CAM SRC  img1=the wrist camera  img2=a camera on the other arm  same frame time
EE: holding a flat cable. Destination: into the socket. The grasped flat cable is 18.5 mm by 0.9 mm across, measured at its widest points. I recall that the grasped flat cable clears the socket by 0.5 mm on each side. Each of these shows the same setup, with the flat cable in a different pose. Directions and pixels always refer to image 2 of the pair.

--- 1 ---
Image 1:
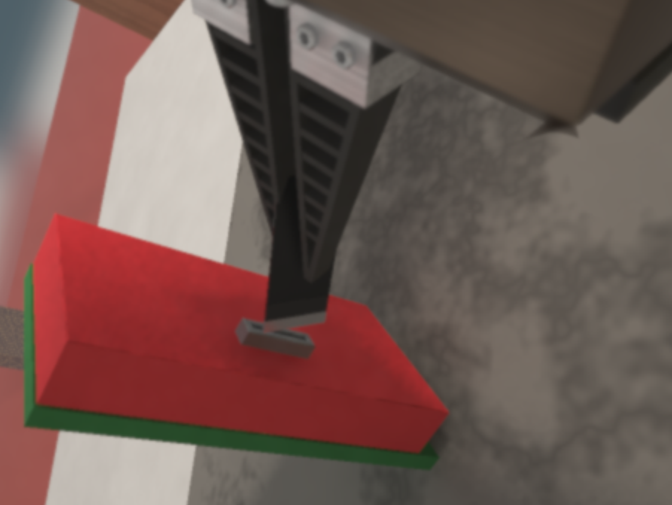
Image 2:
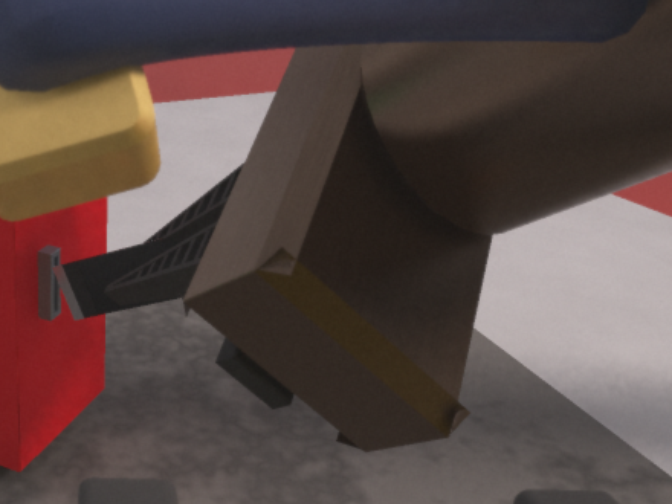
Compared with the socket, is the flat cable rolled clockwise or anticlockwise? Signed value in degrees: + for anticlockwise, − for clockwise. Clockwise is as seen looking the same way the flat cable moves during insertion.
0

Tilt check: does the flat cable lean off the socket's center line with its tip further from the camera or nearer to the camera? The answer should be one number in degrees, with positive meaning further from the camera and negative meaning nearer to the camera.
16

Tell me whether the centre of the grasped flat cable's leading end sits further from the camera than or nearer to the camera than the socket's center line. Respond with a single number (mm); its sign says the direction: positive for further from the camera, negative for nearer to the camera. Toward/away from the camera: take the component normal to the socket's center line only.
-4

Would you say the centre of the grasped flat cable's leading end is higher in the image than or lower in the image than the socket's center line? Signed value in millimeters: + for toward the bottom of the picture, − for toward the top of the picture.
2

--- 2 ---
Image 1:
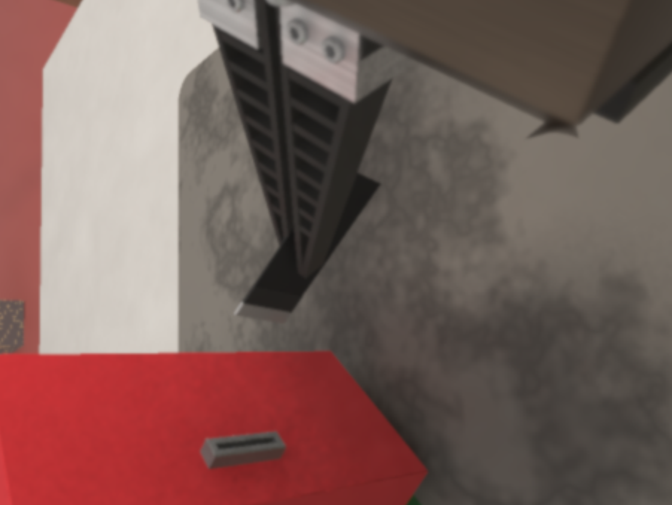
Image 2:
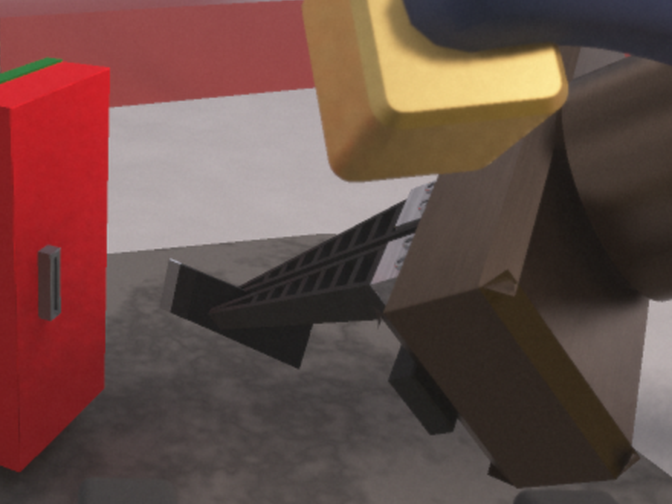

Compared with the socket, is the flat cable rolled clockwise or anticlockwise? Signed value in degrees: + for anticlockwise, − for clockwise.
3

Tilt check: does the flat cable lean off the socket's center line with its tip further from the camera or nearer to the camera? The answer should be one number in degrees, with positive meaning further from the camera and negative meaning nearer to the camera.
-2

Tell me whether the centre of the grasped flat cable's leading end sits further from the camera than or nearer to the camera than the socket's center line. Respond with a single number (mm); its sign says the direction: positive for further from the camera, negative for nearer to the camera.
13

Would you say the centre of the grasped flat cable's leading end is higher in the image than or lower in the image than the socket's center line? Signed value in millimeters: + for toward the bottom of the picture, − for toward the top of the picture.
-9

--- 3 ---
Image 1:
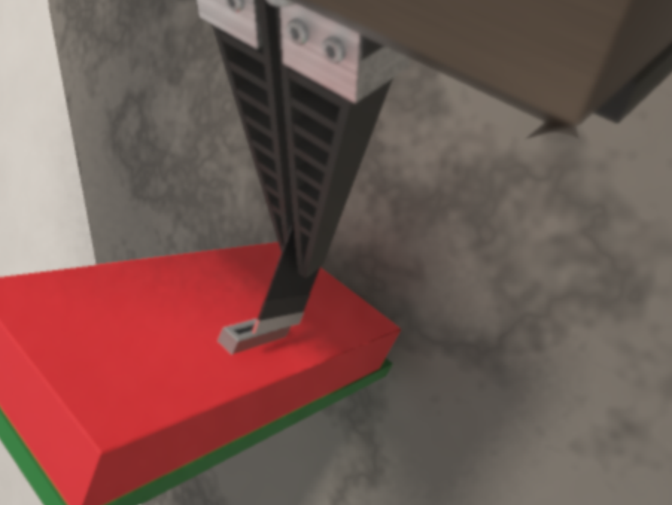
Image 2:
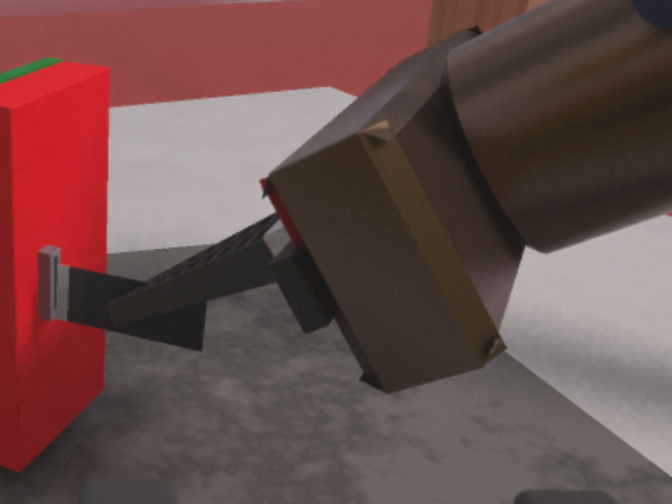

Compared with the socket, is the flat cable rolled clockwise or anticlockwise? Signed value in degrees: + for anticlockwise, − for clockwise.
-4

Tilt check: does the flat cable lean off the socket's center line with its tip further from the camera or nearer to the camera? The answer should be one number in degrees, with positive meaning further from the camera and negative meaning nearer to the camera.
-5

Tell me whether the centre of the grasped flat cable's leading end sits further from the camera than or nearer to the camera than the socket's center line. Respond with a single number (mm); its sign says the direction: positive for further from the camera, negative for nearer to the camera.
-6

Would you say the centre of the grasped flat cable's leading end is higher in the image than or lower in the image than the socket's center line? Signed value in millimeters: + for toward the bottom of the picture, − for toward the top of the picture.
2

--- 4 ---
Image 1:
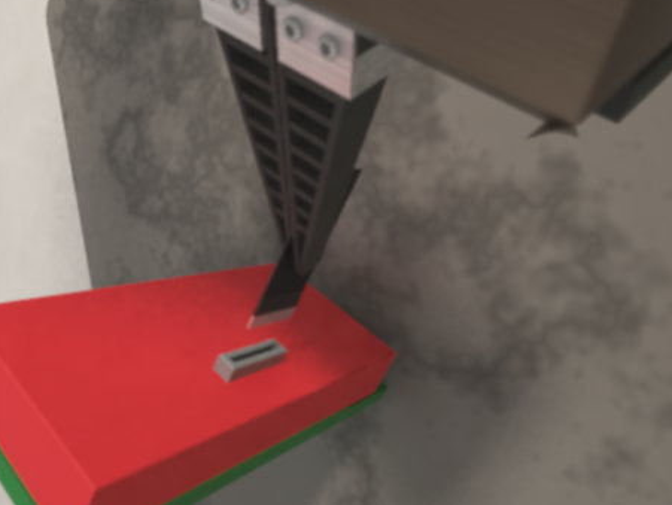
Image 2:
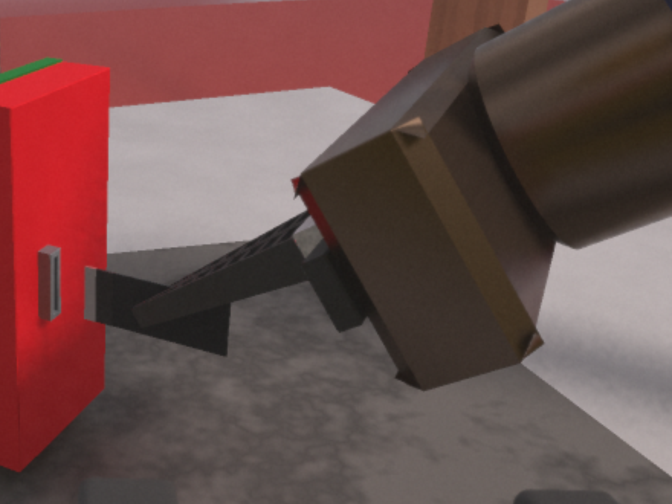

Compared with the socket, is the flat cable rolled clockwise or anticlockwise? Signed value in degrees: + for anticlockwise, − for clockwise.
0

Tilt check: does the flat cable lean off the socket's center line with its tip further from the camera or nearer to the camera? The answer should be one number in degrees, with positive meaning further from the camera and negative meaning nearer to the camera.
0

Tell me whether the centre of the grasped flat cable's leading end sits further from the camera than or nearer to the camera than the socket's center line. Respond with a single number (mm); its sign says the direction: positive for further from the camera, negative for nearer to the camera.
0

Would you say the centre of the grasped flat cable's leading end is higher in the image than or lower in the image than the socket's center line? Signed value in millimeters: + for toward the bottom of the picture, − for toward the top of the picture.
0

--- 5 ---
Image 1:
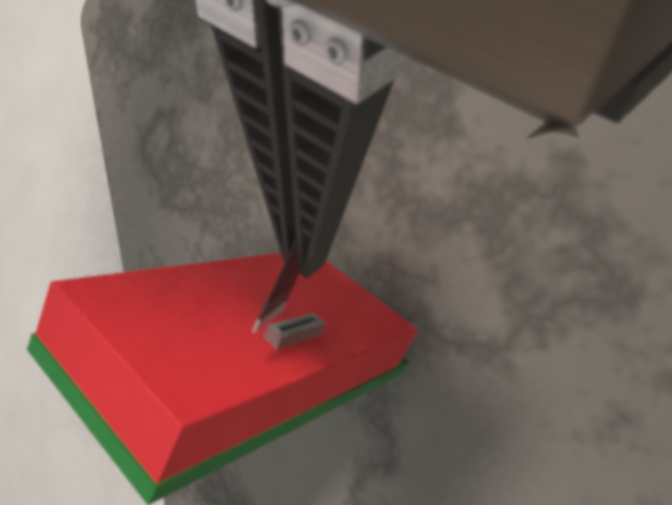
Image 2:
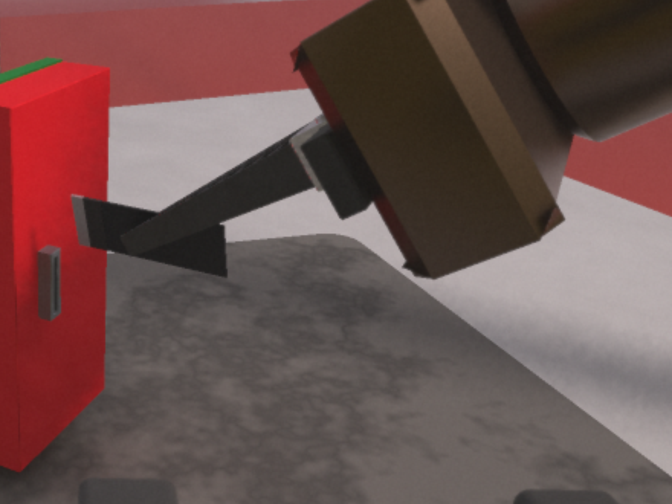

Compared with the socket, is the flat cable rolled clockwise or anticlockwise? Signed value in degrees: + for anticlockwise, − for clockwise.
16

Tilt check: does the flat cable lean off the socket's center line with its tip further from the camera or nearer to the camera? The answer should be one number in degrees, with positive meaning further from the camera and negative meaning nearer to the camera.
0

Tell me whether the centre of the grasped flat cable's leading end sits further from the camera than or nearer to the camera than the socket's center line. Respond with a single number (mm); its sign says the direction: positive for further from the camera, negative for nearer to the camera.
-15

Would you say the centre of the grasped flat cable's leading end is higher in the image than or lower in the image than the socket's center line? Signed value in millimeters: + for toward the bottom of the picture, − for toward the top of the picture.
-21
